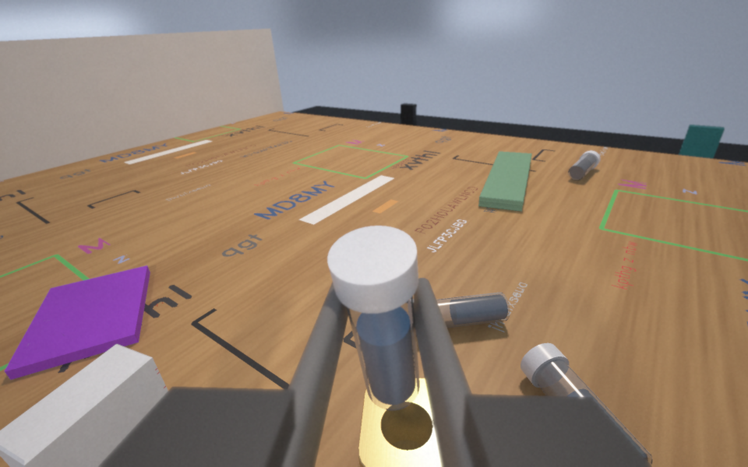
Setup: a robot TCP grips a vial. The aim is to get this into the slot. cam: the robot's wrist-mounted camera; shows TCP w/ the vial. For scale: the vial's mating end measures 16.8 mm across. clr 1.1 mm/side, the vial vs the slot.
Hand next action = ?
Swing the vial's tail end 4 deg right and 9 deg away from the camera, pivoting on its tip. Move the vial 4.2 mm right and 5.8 mm away from the camera. Then slide it straight in.
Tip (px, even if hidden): (393, 385)
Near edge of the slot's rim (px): (407, 450)
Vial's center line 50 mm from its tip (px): (374, 270)
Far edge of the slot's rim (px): (405, 401)
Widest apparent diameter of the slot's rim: 53 px
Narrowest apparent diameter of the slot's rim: 48 px
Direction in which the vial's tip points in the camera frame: [0.12, 0.79, 0.60]
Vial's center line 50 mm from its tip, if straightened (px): (388, 250)
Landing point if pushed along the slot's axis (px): (395, 439)
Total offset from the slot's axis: 7.1 mm
